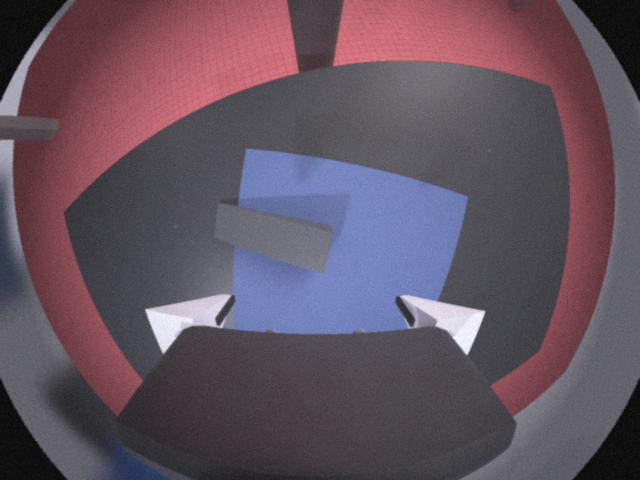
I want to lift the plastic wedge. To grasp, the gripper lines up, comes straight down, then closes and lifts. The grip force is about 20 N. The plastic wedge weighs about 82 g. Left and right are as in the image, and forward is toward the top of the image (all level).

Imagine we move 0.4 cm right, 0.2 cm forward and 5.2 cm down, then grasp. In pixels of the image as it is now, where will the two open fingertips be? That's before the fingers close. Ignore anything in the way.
(259, 267) and (380, 267)

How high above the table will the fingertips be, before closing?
4.0 cm

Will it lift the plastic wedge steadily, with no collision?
No.

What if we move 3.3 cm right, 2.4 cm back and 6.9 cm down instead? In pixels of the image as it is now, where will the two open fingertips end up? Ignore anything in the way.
(295, 286) and (400, 284)
